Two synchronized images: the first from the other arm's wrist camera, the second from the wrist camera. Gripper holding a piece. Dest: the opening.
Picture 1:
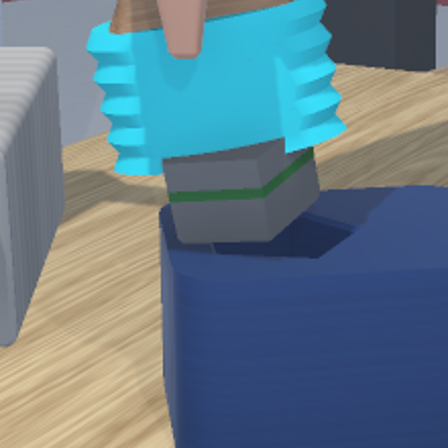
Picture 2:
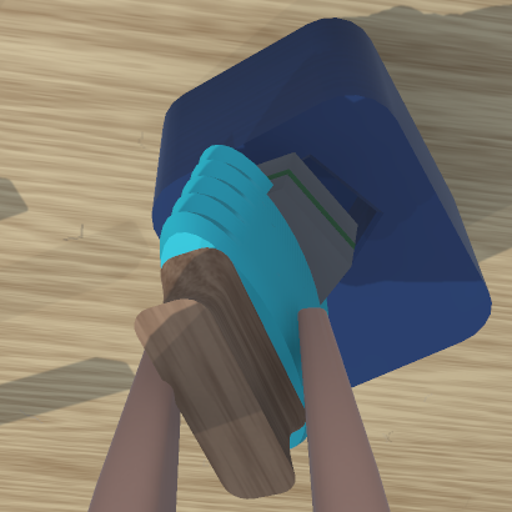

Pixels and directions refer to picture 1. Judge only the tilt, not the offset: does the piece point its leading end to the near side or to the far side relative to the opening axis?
Far side
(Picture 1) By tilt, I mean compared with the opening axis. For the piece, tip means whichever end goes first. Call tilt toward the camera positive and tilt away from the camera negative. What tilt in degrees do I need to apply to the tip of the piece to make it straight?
+8°
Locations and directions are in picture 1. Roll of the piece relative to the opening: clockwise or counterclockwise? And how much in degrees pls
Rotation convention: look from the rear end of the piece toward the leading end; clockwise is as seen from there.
6 deg clockwise
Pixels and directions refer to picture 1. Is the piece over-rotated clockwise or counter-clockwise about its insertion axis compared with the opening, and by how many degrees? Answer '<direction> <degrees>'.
clockwise 6
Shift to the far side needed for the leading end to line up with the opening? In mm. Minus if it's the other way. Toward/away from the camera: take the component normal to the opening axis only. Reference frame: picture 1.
2
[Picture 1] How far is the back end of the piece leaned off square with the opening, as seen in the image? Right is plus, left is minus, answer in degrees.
-9°
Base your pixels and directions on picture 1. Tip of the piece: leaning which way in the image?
Right
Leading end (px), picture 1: (243, 212)
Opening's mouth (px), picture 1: (276, 232)
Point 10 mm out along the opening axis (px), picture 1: (276, 184)
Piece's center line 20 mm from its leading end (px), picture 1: (224, 119)
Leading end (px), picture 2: (276, 221)
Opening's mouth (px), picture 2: (298, 229)
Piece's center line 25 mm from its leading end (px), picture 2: (254, 289)
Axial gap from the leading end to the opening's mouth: 5 mm
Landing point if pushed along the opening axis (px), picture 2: (275, 207)
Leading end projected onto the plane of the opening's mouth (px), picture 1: (243, 237)
